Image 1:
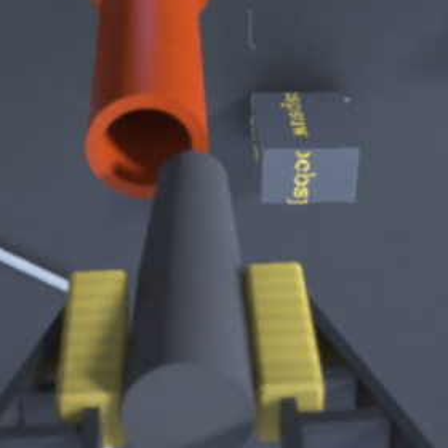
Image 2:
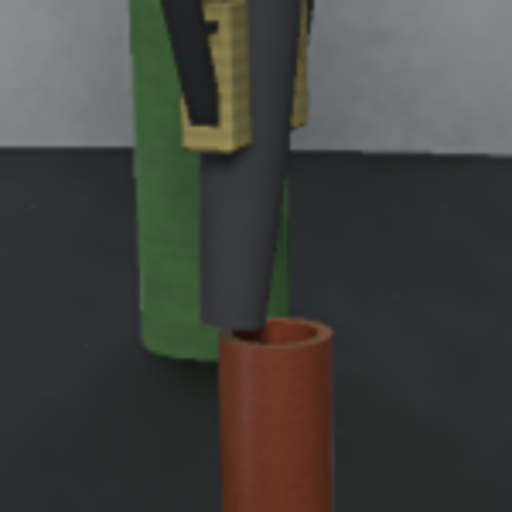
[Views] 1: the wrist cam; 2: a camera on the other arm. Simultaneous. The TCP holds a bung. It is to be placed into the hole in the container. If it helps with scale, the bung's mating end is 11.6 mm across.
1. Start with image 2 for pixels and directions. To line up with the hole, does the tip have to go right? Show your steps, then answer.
Tip at (232, 320), hole at (275, 332)
Gap along the axis ≈ 2.7 mm
Pushed straight in, it lands at (232, 340)
Its miss has a component of 42.2 px left
Scale that way ≈ 7.4 px/mm
Offset = 42.2 / 7.4 = 5.7 mm
Answer: Yes

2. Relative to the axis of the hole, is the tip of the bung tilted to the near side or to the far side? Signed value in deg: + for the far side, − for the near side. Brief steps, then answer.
If it were straight, the bung would be seen about 75° from end-on
It's seen about 75° from end-on
Its rear end leans 75 - 75 = 0°
Answer: 0

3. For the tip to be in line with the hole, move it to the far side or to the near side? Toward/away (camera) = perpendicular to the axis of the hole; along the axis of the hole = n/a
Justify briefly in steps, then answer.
Image 2: tip at (232, 320), hole at (275, 332)
Image 1: tip at (192, 181), hole at (147, 147)
Let g be the gap along the axis, d the offset away from image 2's camera, and s the offset to the right in image 2
s ≈ -5.7 mm
In image 2 it looks 1.7 mm out along the axis: 0.96 g + 0.26 d = 1.7
In image 1 it looks 5.8 mm across the axis (right is positive): -0.88 d - 0.48 s = 5.8
Solving: g = 2.7 mm, d = -3.5 mm
Answer: Far side

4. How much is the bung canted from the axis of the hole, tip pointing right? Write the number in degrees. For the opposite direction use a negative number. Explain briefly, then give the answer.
Tip at (232, 320)
30 mm back along its center line: (248, 99)
If it were straight, that would be at (226, 98)
The difference has a component of 21.3 px right
At about 7.69 px/mm, that's 21.3 / 7.69 = 2.8 mm
Its rear end leans asin(2.8 / 30) = 5° that way, so its tip points left
Answer: -5

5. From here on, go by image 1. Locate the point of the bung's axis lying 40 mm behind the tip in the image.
(188, 381)

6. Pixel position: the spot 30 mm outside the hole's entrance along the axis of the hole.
(145, 297)

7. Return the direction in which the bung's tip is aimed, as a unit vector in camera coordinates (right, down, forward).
[-0.02, -0.43, 0.90]

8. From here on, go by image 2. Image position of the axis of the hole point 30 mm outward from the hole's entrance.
(270, 114)

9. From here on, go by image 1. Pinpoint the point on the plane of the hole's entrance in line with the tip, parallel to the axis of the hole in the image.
(191, 170)
